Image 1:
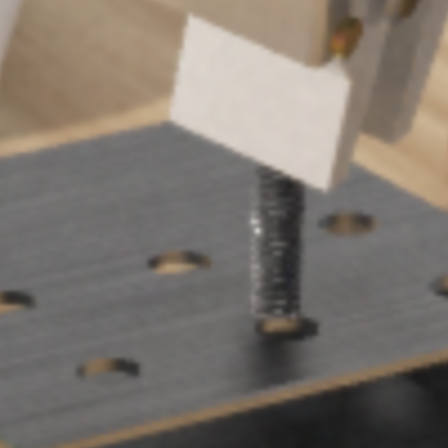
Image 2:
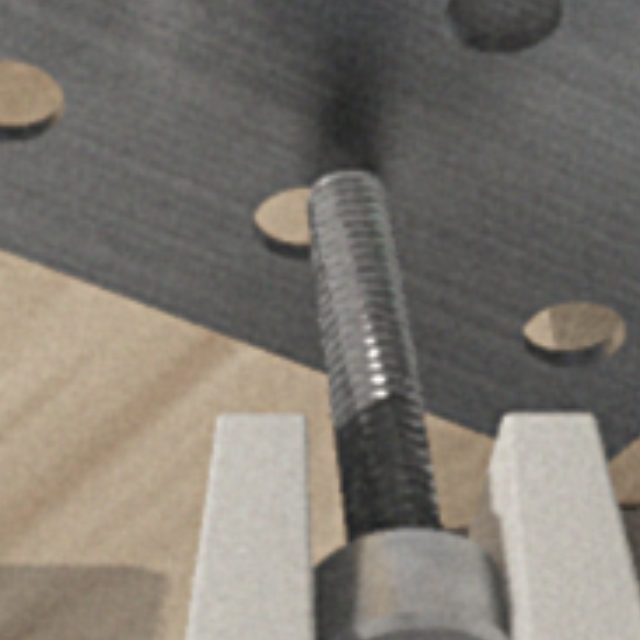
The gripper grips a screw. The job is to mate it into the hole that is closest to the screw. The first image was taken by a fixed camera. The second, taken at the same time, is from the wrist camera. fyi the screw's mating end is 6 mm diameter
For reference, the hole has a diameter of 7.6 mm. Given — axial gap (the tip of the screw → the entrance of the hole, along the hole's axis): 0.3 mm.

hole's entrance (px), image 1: (288, 328)
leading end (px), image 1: (274, 312)
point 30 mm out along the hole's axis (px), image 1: (291, 77)
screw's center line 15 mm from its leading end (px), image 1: (279, 187)
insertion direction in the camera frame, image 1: [0.02, 0.89, 0.46]
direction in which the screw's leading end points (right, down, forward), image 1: [-0.01, 0.91, 0.42]
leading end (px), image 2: (347, 197)
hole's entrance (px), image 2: (306, 225)
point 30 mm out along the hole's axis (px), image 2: (324, 610)
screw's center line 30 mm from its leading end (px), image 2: (401, 584)
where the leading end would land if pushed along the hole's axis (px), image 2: (347, 194)
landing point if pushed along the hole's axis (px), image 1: (274, 315)
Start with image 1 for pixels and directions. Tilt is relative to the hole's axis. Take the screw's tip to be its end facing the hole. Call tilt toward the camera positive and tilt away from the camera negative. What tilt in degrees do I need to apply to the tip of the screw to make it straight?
-3°
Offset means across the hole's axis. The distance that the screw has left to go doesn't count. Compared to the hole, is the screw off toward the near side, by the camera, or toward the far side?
Toward the far side, 4 mm.
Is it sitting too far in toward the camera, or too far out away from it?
Too far out away from it
